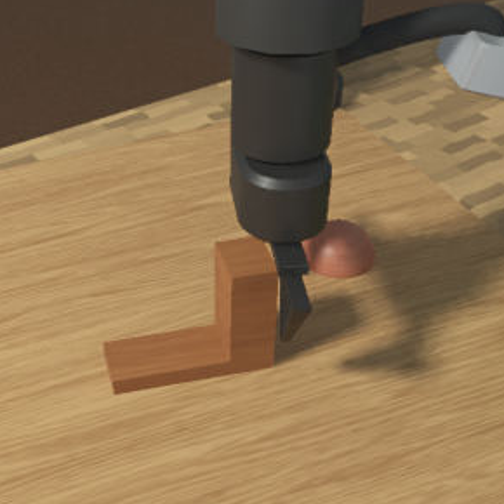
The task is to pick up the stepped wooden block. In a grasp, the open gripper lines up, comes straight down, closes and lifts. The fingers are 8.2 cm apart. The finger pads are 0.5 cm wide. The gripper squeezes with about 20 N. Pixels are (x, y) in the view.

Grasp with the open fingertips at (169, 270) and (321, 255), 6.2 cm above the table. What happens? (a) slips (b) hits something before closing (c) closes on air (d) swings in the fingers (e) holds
e
